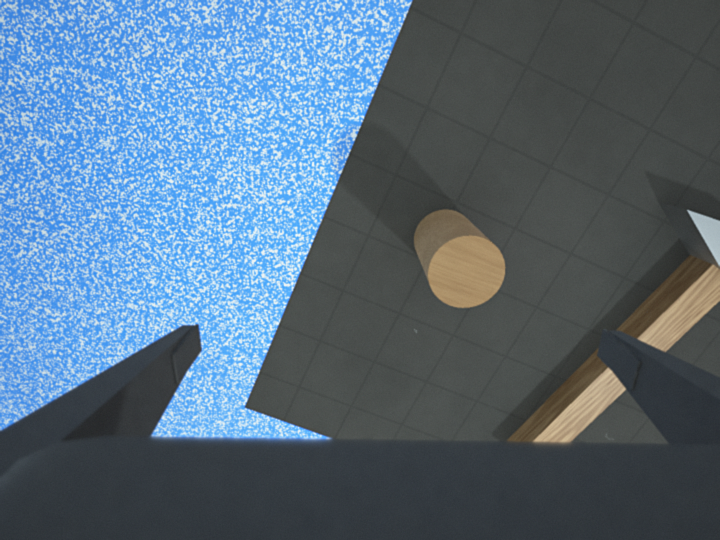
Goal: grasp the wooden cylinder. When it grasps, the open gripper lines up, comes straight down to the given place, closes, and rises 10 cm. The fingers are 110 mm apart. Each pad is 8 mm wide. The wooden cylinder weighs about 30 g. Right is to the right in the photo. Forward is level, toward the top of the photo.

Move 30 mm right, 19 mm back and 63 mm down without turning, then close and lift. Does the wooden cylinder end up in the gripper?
No.

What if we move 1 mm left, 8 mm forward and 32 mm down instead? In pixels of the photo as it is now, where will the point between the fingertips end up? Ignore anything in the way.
[391, 272]

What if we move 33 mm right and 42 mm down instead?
[480, 284]
